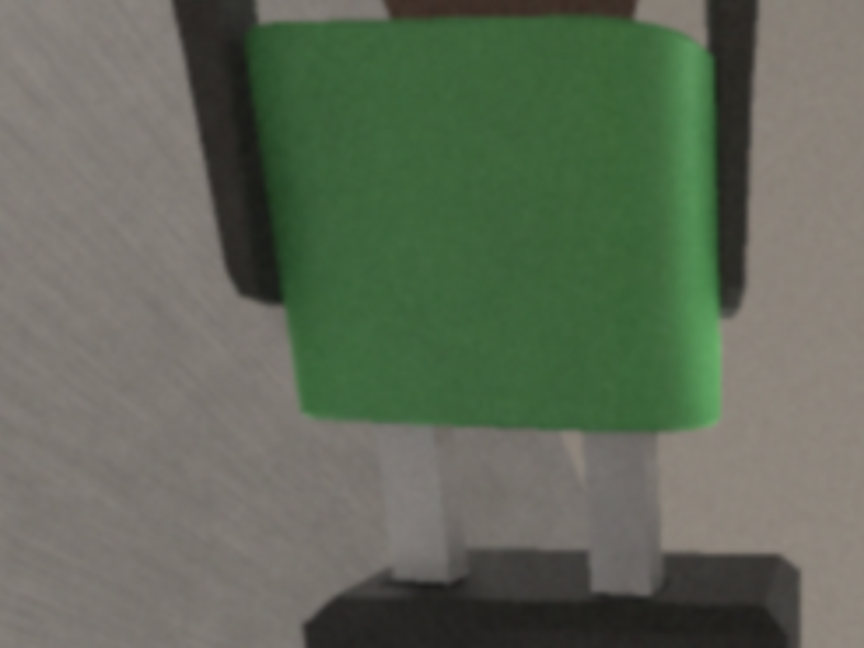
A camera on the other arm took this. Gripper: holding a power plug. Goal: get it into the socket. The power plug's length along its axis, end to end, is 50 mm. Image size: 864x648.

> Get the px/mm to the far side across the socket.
2.0
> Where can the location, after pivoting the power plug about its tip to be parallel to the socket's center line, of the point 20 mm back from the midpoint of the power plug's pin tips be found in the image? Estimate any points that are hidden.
(512, 389)
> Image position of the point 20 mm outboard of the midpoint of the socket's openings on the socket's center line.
(511, 389)
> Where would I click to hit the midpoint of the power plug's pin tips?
(529, 587)
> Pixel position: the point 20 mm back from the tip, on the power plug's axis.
(512, 389)
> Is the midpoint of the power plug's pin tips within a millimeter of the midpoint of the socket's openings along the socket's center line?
Yes
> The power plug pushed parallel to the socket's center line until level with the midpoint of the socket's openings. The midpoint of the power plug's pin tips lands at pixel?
(529, 589)
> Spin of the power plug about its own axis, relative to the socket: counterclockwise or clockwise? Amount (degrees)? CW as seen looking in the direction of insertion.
Clockwise, 10 deg
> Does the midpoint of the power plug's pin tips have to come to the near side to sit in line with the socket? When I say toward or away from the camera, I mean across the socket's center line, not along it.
No
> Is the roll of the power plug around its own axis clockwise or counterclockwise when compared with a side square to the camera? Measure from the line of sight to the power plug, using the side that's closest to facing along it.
Clockwise
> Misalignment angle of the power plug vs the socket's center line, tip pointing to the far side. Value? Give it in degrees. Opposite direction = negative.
0
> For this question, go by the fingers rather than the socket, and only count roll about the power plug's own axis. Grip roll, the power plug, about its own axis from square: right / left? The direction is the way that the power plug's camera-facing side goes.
Left
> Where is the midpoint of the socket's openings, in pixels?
(527, 582)
